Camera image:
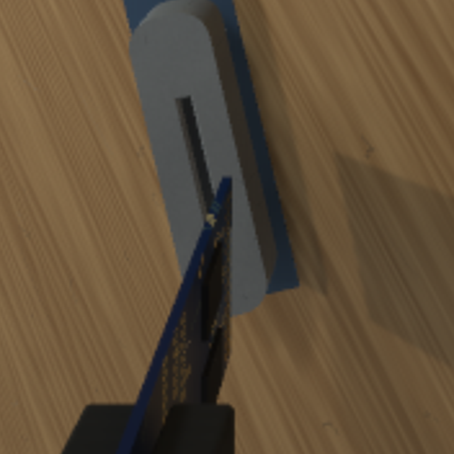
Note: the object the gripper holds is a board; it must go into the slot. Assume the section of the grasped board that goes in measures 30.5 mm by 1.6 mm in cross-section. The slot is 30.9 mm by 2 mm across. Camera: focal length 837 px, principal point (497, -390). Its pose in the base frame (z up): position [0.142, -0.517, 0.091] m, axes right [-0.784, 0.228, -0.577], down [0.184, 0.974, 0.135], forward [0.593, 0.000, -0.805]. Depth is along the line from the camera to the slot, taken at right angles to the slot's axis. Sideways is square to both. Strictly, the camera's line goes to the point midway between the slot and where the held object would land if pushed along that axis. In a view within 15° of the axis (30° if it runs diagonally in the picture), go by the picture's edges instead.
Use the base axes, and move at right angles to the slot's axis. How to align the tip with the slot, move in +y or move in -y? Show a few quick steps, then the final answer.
Move right ≈ -10.1 mm, along [-0.63, 0.62, -0.47]
Move away from the camera ≈ -5.5 mm, along [0.50, 0.79, 0.37]
y: -10.1 × 0.62 + -5.5 × 0.79 = -10.6 mm
So: -y
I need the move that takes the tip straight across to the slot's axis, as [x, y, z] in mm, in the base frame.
[3.7, -10.5, 2.7]
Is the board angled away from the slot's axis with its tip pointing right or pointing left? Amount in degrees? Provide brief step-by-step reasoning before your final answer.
Tip at (227, 263)
20 mm back along its center line: (194, 363)
If it were straight, that would be at (184, 365)
The difference has a component of 8.1 px right
At about 6.58 px/mm, that's 8.1 / 6.58 = 1.2 mm
Its tail end leans asin(1.2 / 20) = 3° that way, so its tip points left
So: Left, 3°
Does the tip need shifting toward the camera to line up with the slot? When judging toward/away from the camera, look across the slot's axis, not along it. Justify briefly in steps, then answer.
Tip at (227, 263), slot at (203, 181)
Gap along the axis ≈ 7.6 mm
Pushed straight in, it lands at (240, 231)
Its miss has a component of 29.6 px away from the camera
Scale that way ≈ 5.4 px/mm
Offset = 29.6 / 5.4 = 5.5 mm
So: Yes
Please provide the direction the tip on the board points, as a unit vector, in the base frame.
[0.65, 0.00, -0.76]
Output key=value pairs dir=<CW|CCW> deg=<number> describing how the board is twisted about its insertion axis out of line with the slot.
dir=CW deg=13
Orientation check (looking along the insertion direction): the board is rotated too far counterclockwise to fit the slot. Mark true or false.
False
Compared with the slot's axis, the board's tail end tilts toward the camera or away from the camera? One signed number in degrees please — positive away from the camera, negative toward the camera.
-3
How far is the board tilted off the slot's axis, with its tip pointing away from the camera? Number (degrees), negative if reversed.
3
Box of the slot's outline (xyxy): [179, 98, 227, 263]
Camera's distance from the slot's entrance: 19.5 cm
